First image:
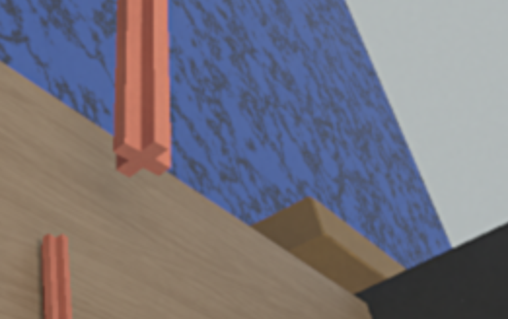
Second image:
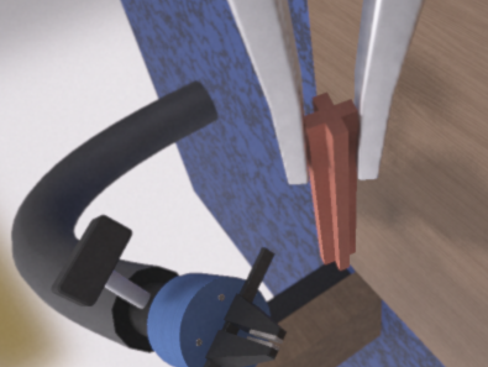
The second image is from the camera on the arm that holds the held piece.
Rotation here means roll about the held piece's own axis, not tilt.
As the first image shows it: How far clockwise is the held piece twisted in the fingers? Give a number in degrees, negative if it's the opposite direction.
18
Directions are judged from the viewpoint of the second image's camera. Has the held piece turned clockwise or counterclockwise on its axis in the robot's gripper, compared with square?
Counterclockwise
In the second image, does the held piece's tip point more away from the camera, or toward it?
Away
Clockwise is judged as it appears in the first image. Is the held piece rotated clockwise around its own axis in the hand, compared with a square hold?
Yes
